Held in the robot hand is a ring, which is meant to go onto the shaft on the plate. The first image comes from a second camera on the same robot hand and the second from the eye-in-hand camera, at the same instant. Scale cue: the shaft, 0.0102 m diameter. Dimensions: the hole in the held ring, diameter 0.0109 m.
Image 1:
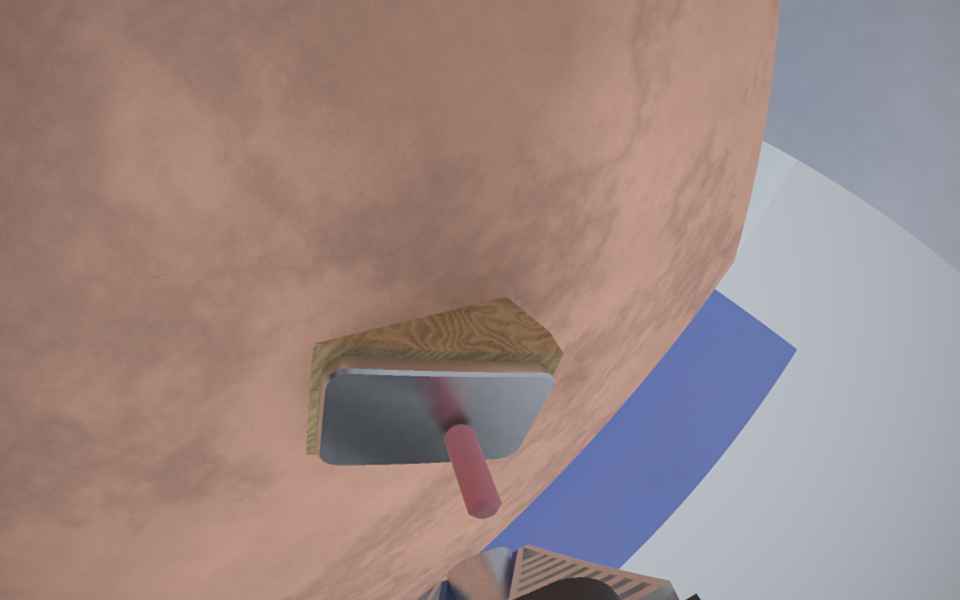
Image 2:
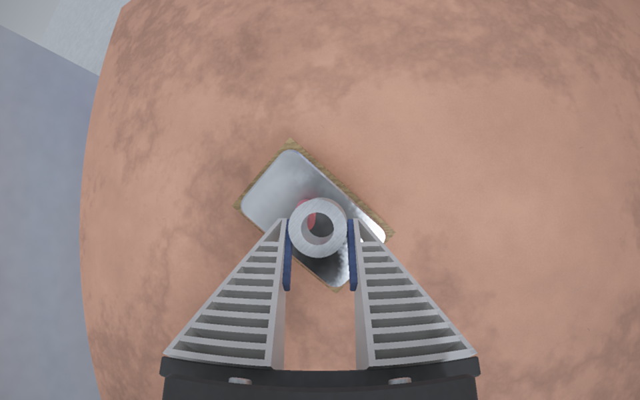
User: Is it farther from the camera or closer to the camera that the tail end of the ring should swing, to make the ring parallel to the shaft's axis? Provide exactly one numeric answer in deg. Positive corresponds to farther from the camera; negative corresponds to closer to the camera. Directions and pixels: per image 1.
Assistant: -3
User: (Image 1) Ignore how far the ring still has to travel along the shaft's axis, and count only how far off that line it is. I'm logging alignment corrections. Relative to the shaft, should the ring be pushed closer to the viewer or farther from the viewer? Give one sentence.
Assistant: It should be pushed closer to the viewer.
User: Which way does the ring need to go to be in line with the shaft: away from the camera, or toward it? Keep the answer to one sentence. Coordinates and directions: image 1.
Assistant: It needs to go toward the camera.
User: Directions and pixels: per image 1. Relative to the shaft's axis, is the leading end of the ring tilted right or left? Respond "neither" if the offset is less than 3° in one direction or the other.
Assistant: left
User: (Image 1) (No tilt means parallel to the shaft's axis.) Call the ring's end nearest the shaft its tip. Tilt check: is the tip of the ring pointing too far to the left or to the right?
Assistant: left
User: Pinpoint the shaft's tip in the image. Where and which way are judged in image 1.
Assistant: (487, 513)
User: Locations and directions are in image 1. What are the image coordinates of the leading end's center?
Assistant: (478, 563)
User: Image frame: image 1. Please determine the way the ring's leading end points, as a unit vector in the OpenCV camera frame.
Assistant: [-0.41, -0.58, 0.70]
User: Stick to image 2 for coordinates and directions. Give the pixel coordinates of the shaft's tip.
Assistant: (302, 221)
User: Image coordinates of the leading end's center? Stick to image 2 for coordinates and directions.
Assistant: (321, 223)
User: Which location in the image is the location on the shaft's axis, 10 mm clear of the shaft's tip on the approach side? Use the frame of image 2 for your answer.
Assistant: (301, 226)
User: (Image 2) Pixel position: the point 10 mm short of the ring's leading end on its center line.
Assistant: (318, 226)
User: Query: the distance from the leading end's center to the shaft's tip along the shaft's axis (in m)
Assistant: 0.0123
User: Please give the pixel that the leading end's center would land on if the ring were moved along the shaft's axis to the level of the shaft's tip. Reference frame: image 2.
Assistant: (321, 216)
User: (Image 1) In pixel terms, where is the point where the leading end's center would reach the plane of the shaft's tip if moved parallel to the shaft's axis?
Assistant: (466, 526)
